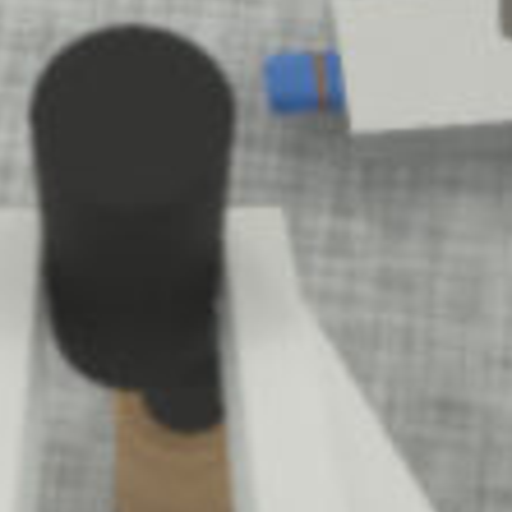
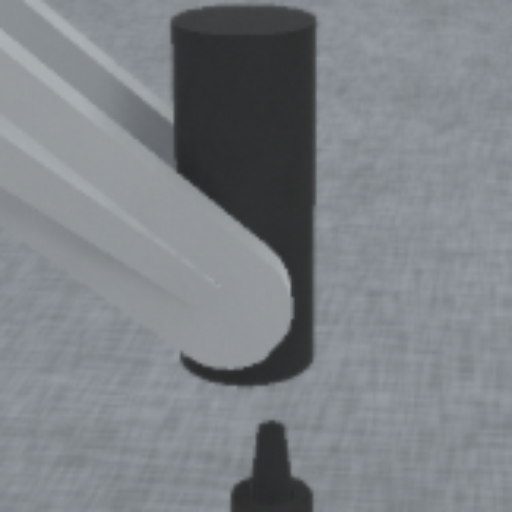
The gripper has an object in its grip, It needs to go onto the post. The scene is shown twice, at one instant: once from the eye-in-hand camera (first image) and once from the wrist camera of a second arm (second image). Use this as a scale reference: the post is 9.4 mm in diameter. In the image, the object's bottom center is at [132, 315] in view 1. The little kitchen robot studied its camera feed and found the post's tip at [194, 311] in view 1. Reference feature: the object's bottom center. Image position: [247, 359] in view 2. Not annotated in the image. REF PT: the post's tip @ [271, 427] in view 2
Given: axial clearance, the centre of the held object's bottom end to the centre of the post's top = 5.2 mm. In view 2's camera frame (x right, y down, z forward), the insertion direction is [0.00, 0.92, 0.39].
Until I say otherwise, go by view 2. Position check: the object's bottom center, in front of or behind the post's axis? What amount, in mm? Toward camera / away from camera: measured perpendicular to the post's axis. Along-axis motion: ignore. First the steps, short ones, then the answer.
View 2: bottom at [247, 359], post at [271, 427]
View 1: bottom at [132, 315], post at [194, 311]
Let g be the gap along the axis, d the offset away from view 2's camera, and s the offset to the right in view 2
s ≈ -2.5 mm
In view 2 it looks 7.1 mm out along the axis: 0.89 g + 0.45 d = 7.1
In view 1 it looks -5.1 mm across the axis (right is positive): -1.0 d - 0.09 s = -5.1
Solving: g = 5.3 mm, d = 5.3 mm
=> 5.3 mm behind
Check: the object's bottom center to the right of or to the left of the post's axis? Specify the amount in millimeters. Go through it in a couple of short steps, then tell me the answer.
Bottom at [247, 359], post at [271, 427]
Gap along the axis ≈ 5.2 mm
Pushed straight on, it lands at [247, 404]
Its miss has a component of 23.7 px to the left
Scale that way ≈ 9.64 px/mm
Offset = 23.7 / 9.64 = 2.5 mm
=> 2.5 mm left
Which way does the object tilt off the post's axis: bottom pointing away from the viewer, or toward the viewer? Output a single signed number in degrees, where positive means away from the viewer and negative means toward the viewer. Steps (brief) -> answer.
Bottom at [247, 359]
30 mm back along its center line: [244, 76]
If it were straight, that would be at [244, 76]
The difference has a component of 0.0 px away from the viewer
At about 2.57 px/mm, that's 0.0 / 2.57 = 0.0 mm
Its top leans asin(0.0 / 30) = 0° that way
=> 0
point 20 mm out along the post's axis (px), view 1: [202, 213]
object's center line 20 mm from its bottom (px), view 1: [132, 213]
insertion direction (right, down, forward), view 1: [0.02, 0.41, 0.91]
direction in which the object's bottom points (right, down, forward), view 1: [0.02, 0.41, 0.91]
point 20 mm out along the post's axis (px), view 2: [270, 243]
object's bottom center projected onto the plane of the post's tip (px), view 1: [132, 338]
